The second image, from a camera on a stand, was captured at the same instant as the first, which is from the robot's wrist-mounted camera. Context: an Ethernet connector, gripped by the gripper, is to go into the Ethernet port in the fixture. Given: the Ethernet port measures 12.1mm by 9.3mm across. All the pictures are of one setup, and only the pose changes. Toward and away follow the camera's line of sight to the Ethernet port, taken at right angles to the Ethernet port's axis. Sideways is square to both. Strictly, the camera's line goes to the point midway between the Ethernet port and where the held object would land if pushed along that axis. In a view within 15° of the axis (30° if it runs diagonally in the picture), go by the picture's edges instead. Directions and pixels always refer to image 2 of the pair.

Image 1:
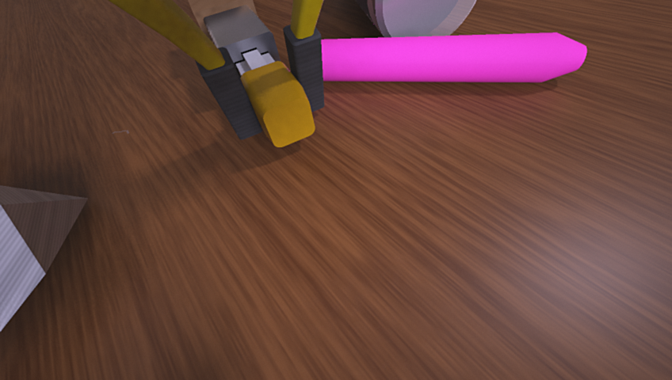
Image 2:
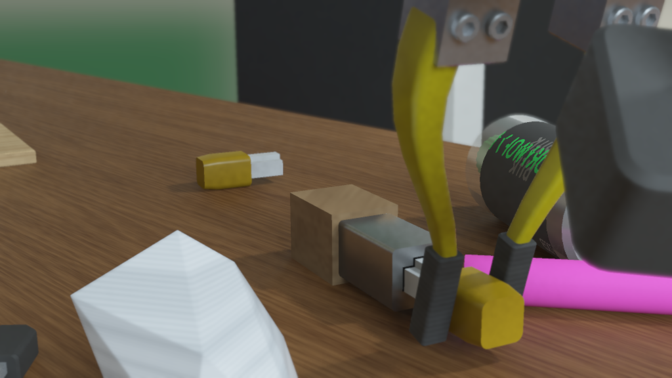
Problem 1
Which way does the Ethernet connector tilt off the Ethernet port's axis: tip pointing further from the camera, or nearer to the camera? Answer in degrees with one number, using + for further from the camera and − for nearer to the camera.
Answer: 0.0

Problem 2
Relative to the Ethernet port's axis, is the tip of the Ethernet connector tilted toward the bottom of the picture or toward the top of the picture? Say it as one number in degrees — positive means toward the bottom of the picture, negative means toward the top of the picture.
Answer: 0.0

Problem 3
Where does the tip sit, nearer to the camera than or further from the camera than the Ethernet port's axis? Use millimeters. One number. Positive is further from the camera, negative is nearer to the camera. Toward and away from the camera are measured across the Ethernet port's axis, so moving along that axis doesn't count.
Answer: 0

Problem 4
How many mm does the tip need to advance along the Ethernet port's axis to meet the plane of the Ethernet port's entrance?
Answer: 0 mm

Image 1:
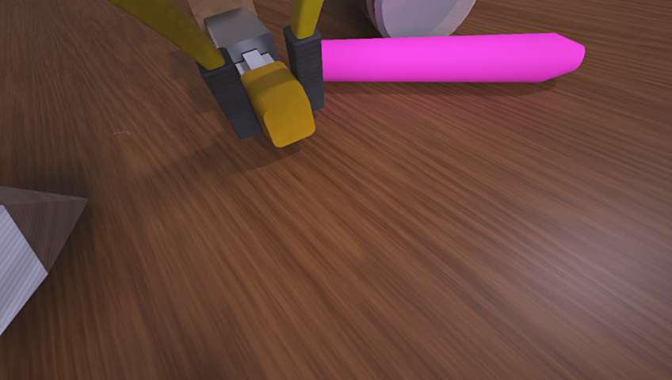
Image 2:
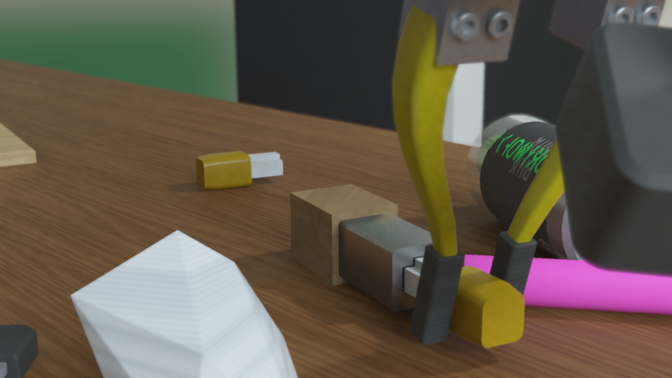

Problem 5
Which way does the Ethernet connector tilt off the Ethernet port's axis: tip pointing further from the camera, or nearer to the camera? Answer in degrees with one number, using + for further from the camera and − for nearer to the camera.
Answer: -0.1

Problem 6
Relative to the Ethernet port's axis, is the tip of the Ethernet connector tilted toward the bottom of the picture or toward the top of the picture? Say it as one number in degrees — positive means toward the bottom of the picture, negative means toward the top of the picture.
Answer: 0.2

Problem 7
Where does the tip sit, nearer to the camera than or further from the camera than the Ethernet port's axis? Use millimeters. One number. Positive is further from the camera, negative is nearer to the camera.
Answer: 0

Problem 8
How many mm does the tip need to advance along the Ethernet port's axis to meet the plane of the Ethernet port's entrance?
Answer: 0 mm

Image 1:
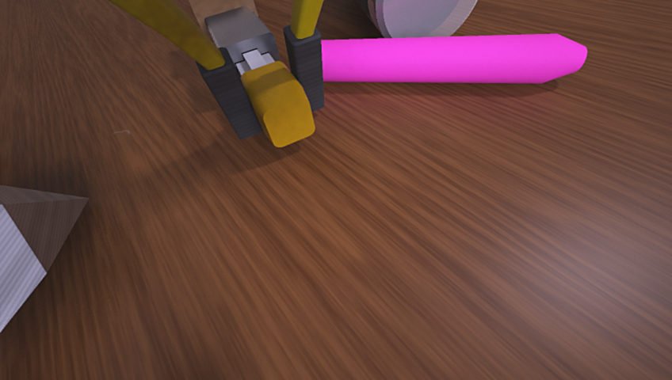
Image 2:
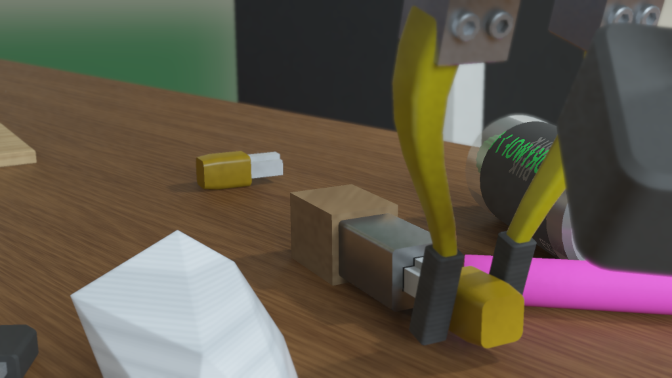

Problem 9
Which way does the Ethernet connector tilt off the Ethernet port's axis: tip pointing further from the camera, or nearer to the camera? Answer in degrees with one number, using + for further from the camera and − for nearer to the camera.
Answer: -0.2

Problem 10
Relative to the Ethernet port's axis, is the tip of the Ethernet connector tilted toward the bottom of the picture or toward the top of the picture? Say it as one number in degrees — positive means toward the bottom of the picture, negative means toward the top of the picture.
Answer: 0.1

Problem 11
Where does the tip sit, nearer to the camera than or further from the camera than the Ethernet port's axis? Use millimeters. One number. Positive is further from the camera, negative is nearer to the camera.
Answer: 0

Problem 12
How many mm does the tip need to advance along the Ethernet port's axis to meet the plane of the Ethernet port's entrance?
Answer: 0 mm
